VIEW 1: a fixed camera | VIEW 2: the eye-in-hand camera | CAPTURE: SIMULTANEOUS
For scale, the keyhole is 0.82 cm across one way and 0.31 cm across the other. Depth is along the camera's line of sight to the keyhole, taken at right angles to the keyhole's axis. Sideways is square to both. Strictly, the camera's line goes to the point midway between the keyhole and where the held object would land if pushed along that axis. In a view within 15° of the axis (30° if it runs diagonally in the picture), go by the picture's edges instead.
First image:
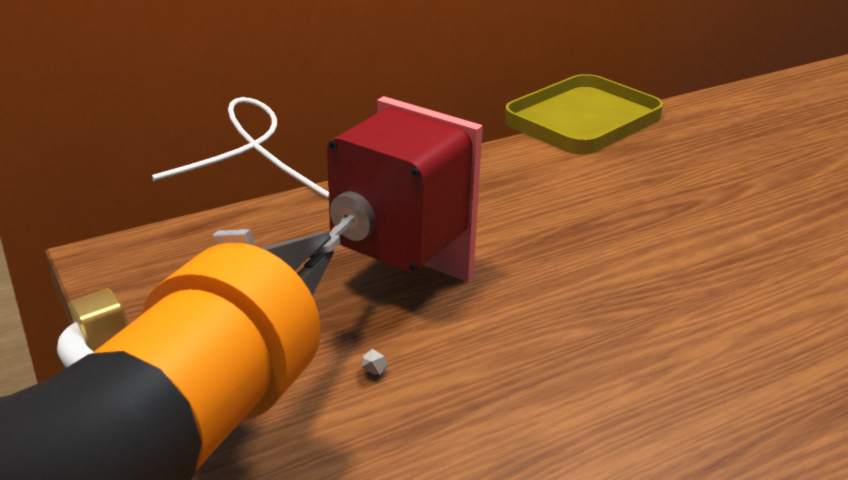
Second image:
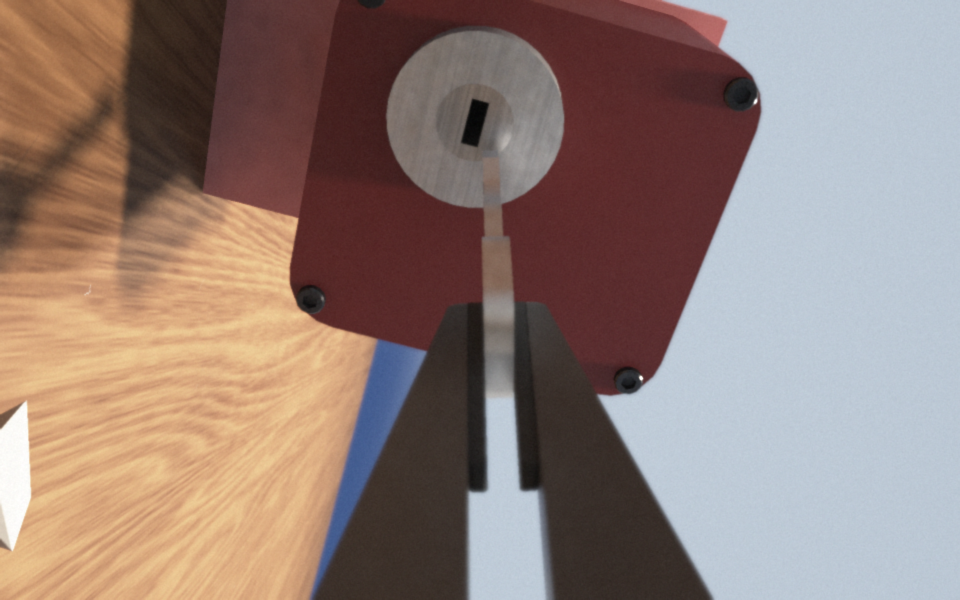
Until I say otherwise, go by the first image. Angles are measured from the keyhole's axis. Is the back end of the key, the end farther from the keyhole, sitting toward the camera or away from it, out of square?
Toward the camera
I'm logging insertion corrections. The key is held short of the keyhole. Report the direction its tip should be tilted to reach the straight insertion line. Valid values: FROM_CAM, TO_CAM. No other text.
TO_CAM
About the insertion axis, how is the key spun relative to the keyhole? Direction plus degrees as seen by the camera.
CCW 15.5°
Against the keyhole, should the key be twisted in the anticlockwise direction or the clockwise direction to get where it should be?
clockwise
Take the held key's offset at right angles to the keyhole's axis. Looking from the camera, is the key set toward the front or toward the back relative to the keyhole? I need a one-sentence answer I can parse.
It is set toward the front.
